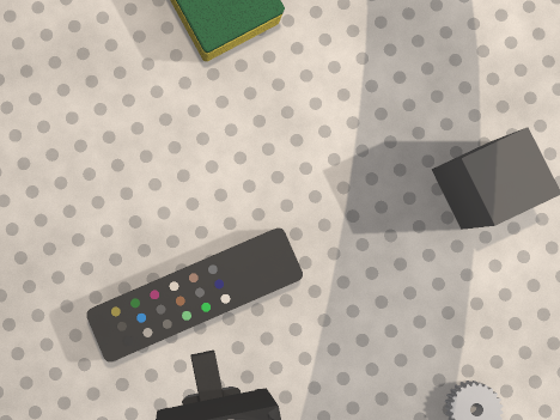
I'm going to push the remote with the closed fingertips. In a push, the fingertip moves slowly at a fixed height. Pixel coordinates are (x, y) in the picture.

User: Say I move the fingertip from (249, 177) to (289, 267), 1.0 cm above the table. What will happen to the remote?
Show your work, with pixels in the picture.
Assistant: In the picture, it goes mostly down.
The center of mass is at (194, 294).
The push's line passes right of the center of mass.
Pushing down, right of the center of mass, turns it clockwise.
Answer: It slides, and turns clockwise by about 20° (seen from above).
